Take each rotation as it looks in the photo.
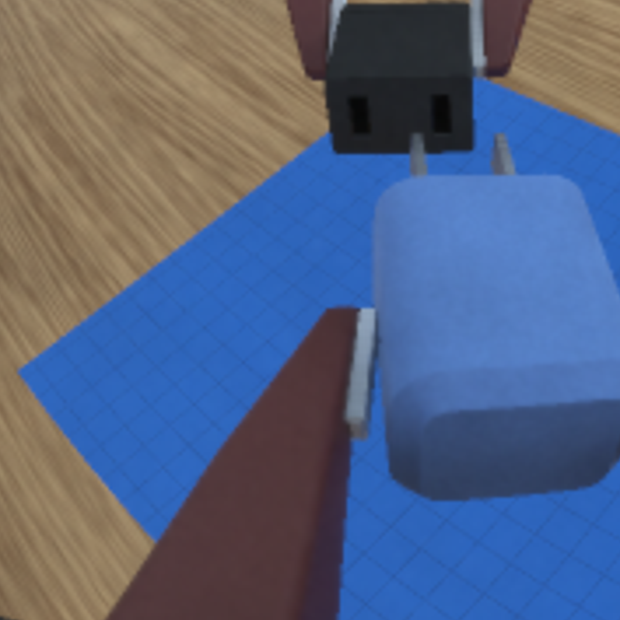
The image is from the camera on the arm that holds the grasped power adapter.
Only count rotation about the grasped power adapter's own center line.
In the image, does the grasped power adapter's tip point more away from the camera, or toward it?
away
